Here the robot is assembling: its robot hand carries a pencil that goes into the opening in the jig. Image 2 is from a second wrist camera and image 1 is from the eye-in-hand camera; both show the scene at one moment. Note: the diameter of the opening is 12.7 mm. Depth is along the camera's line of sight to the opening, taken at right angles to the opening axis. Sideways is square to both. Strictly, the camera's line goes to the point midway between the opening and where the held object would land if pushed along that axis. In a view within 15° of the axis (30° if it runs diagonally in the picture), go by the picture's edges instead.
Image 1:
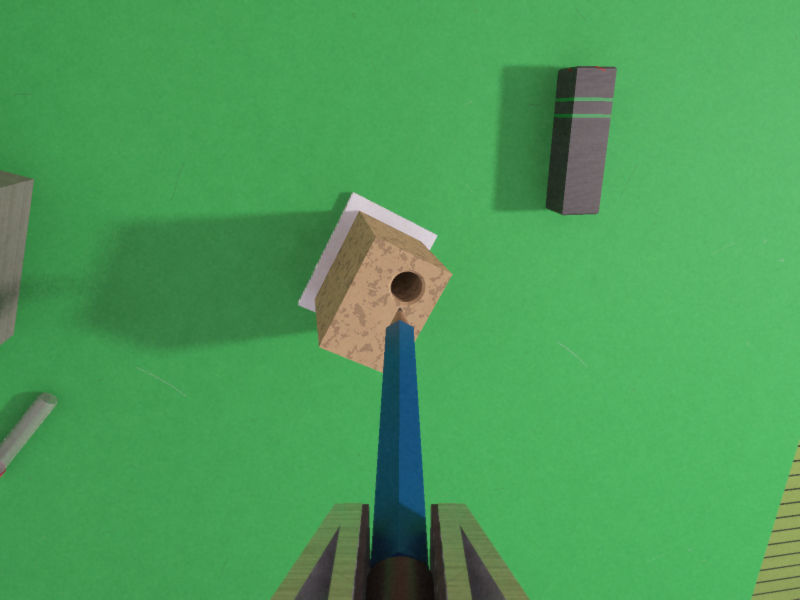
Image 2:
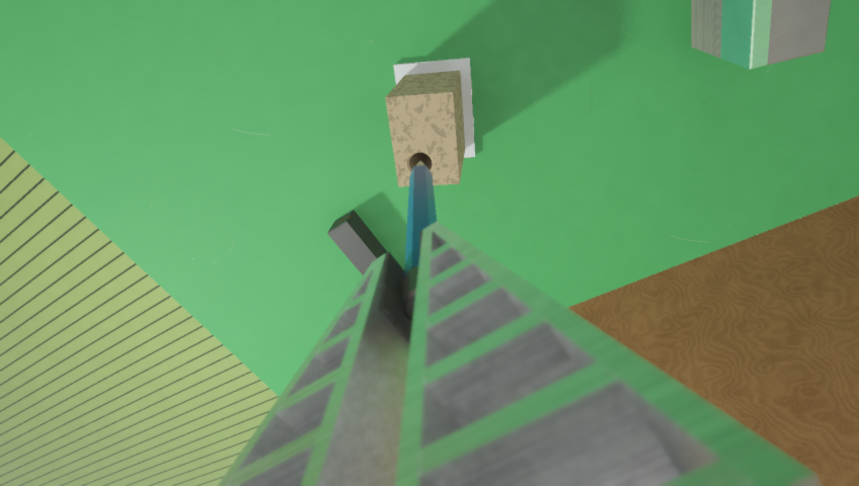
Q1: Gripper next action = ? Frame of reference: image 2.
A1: Swing the pencil's tail end 6° left and 8° away from the camera, pivoting on its leading end. Shift the pencil 6.4 mm away from the camera. Then push it straight in.
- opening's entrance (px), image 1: (407,287)
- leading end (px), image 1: (400,308)
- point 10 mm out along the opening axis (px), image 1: (412,295)
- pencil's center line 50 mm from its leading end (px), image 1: (400,370)
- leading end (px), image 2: (420,161)
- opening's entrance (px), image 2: (420,164)
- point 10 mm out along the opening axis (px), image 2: (417,171)
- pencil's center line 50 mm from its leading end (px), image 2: (421,193)
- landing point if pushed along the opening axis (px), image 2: (423,153)
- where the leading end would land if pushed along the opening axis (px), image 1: (394,298)

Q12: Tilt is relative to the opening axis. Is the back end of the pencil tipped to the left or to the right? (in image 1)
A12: left

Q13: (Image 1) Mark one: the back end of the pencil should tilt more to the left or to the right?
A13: right

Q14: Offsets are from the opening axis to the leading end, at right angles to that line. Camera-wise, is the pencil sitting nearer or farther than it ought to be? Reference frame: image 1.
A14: farther
